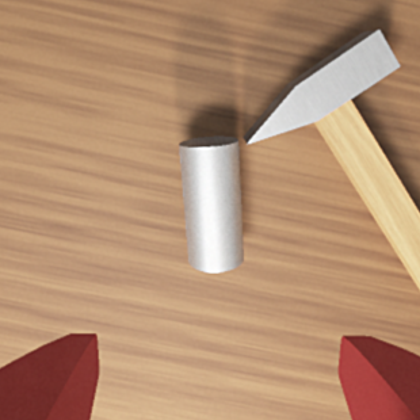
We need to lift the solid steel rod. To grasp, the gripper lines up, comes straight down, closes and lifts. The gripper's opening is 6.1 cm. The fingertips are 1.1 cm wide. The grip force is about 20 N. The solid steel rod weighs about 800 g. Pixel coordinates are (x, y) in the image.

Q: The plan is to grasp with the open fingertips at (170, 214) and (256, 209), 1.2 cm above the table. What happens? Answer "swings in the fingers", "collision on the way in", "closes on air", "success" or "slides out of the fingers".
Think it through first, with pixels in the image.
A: Way in: clear.
The fingers overlap it by 2.8 cm from their tips.
Width at the pads: 3.9 cm
Once gripped, the pads press on it head-on.
Weight: about 800 g
Center of mass: (212, 202), 0.9 cm horizontally from the middle of where it's gripped
The pads can hold that.
Answer: success
